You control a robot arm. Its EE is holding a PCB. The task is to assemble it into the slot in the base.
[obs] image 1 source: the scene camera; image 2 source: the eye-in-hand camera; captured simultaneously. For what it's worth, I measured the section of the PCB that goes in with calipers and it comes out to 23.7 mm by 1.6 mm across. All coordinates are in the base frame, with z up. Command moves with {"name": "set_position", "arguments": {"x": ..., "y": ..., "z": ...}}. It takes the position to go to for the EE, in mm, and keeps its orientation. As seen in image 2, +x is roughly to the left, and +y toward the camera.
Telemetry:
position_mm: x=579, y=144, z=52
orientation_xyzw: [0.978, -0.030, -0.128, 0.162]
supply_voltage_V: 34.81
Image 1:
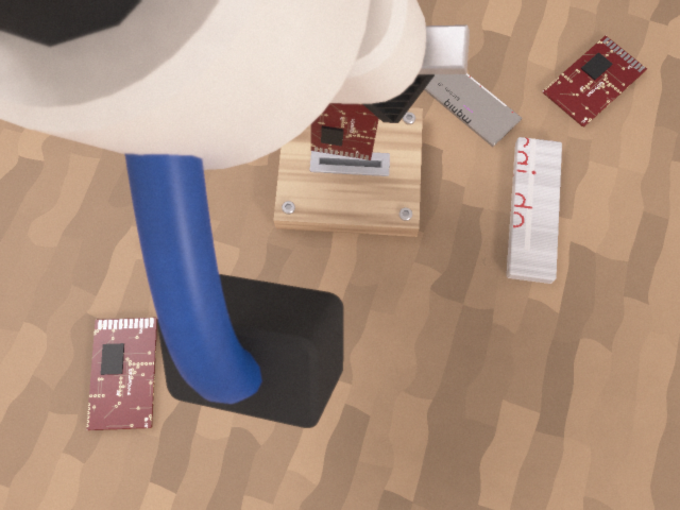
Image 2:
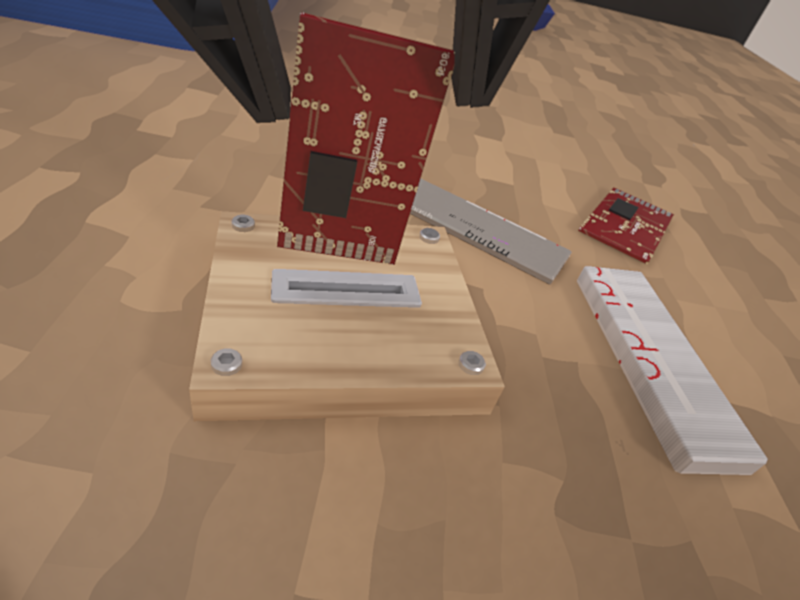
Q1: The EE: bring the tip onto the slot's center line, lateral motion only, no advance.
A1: {"name": "set_position", "arguments": {"x": 576, "y": 142, "z": 52}}

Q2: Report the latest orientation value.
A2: [0.978, -0.030, -0.128, 0.162]
